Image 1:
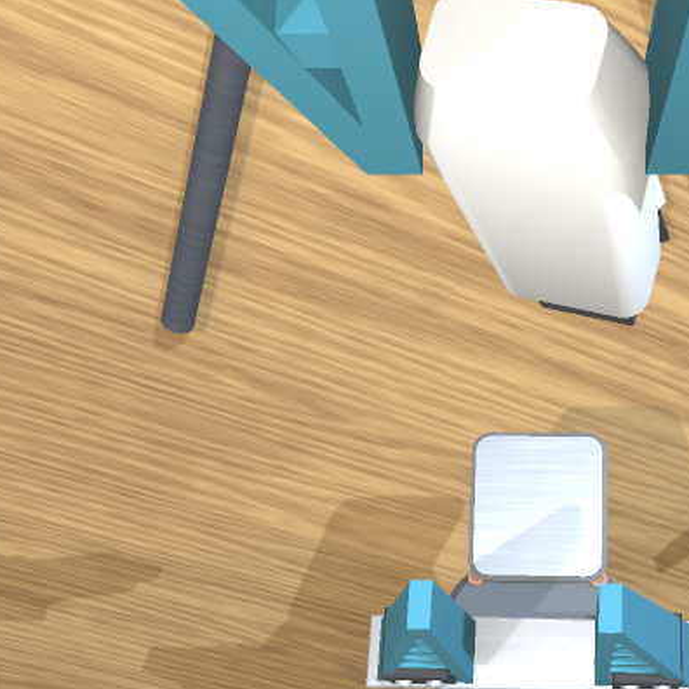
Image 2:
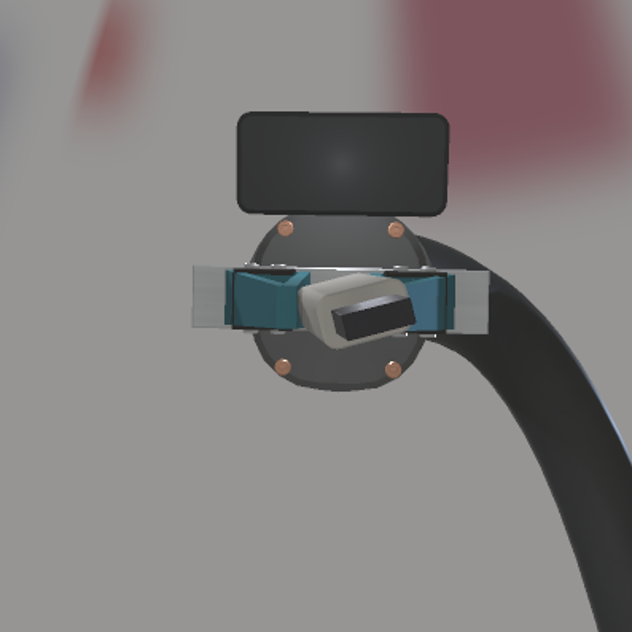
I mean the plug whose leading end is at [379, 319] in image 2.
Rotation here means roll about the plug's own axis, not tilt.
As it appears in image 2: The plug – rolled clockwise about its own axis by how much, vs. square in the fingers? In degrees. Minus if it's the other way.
-15
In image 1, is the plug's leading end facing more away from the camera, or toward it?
away
